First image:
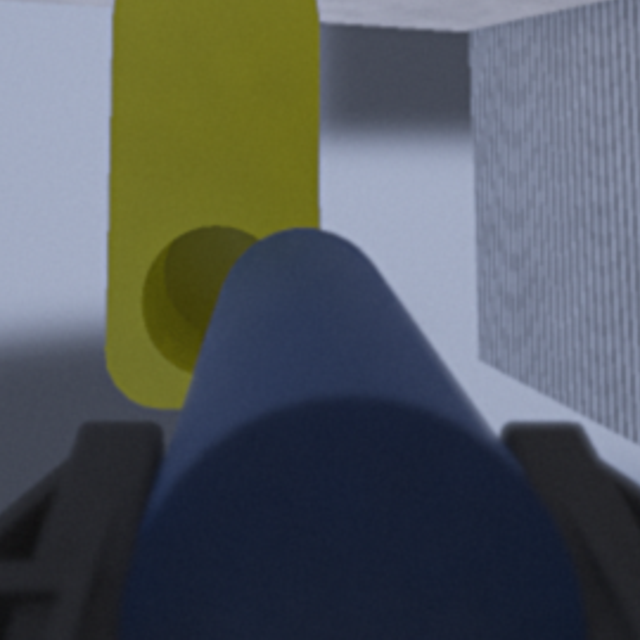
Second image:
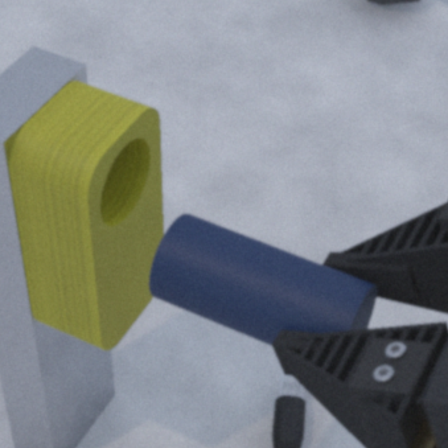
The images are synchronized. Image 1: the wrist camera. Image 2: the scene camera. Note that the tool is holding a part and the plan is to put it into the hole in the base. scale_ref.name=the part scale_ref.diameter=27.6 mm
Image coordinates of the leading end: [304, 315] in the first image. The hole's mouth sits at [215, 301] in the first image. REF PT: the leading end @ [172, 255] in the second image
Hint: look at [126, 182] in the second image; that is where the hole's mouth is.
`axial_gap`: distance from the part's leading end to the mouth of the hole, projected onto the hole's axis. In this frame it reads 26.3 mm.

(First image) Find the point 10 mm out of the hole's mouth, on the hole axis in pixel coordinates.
[210, 316]
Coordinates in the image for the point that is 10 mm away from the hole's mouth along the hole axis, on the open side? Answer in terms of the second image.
[153, 192]
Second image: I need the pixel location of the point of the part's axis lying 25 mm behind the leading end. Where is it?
[245, 284]
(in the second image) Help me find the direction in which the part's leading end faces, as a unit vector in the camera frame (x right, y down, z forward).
[-0.90, -0.33, 0.27]
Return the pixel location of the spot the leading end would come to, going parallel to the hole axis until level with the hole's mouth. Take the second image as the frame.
[98, 226]
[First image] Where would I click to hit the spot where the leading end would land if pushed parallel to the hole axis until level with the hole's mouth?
[298, 275]
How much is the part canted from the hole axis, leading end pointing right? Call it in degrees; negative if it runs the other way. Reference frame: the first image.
0
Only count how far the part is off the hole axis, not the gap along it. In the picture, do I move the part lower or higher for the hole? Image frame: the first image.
Move it lower in the picture.
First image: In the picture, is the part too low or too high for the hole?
It's too high in the picture.
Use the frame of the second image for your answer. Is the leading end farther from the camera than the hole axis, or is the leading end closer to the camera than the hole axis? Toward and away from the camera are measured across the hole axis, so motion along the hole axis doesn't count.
Closer
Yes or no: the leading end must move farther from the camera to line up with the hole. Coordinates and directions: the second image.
Yes
